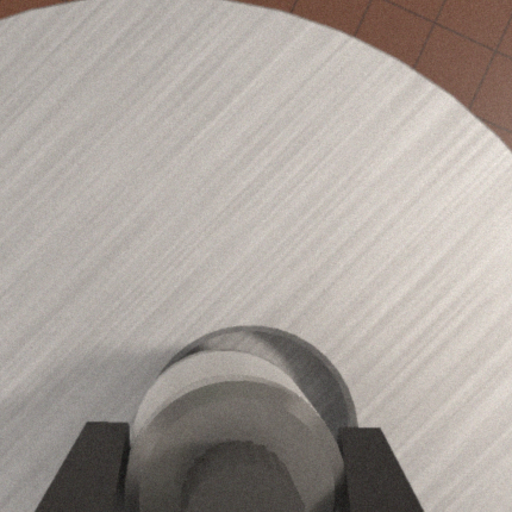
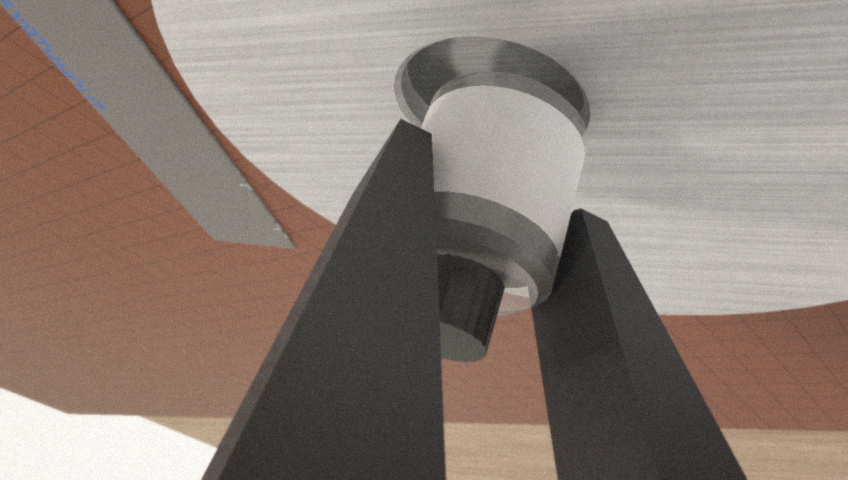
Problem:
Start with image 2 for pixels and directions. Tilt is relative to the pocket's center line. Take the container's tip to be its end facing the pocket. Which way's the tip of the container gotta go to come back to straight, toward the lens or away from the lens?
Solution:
Toward

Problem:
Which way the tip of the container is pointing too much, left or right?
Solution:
It points too much to the right.

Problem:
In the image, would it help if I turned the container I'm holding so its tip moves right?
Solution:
No

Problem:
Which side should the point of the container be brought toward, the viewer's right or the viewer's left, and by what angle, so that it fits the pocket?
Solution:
The viewer's left, 3.8°

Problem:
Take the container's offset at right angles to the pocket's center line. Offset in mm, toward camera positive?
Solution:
-1.8 mm

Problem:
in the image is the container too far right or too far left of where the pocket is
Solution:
too far right

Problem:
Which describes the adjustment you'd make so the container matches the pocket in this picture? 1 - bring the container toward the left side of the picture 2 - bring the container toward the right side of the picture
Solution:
1
